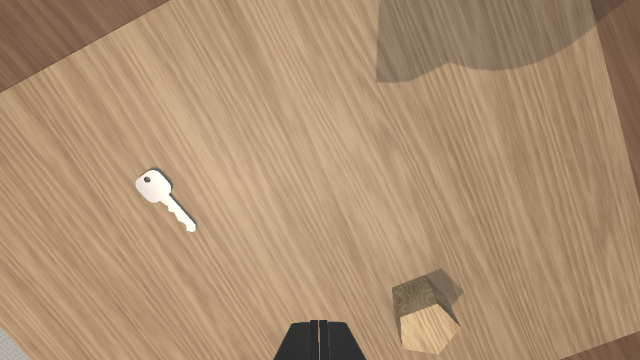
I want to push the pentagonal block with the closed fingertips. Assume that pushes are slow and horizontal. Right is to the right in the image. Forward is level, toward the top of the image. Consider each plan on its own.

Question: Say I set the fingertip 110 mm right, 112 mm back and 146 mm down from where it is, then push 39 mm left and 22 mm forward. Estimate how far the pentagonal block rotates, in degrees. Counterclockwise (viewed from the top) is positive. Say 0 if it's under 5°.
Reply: 60

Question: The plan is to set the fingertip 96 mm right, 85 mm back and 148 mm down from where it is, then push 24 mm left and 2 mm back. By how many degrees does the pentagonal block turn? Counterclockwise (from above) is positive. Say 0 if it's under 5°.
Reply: 38

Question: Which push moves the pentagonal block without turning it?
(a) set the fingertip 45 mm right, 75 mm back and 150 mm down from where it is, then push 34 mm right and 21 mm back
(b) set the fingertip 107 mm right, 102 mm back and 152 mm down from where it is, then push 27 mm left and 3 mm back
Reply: (b)
